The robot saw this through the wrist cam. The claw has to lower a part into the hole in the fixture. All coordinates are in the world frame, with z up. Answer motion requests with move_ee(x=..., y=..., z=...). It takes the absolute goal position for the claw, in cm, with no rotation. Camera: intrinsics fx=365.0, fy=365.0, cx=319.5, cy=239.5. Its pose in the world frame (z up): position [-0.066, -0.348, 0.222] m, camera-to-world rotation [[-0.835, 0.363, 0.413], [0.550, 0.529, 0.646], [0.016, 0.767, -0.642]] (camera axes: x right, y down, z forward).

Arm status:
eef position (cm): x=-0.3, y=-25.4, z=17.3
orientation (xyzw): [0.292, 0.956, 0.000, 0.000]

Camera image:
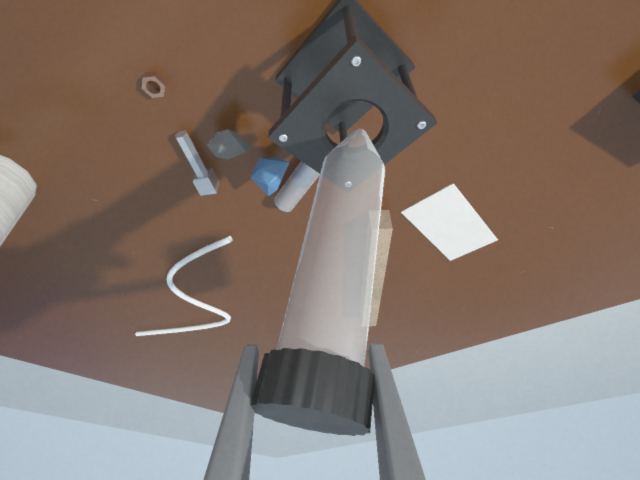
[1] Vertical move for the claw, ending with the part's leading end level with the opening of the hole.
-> move_ee(x=-0.3, y=-25.4, z=17.2)
